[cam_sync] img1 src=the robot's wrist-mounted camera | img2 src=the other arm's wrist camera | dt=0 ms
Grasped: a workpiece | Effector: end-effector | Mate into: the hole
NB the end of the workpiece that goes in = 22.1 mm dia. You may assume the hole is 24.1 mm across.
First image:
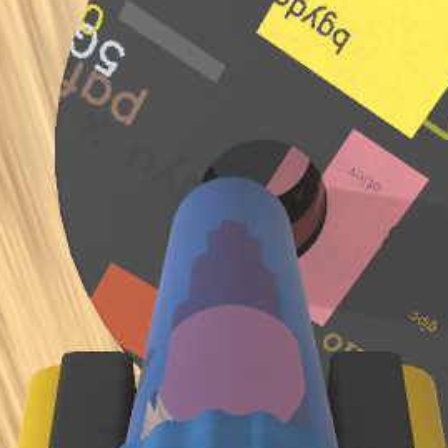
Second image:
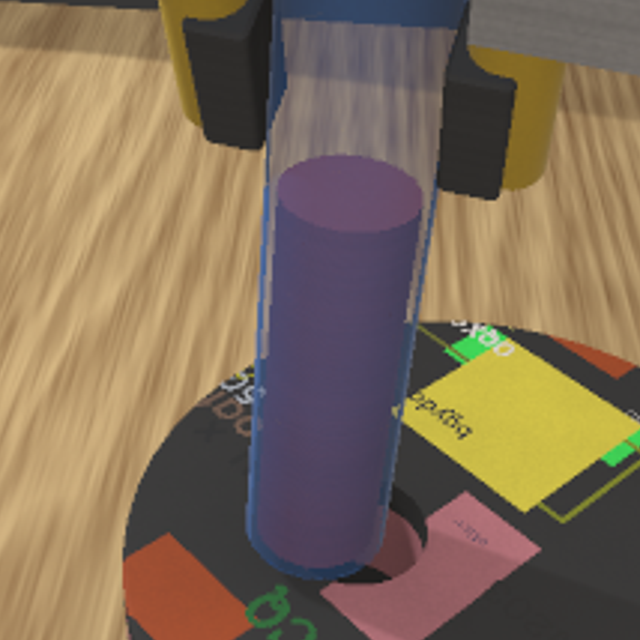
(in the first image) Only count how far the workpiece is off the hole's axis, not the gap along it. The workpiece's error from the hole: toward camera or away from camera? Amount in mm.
Away from camera, 5 mm.
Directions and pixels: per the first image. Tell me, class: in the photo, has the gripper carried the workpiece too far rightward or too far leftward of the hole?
It has carried it too far leftward.
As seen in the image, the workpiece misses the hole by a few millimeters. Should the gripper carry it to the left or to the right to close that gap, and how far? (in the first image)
To the right, 6 mm
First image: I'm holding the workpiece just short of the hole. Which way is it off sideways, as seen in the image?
Left.
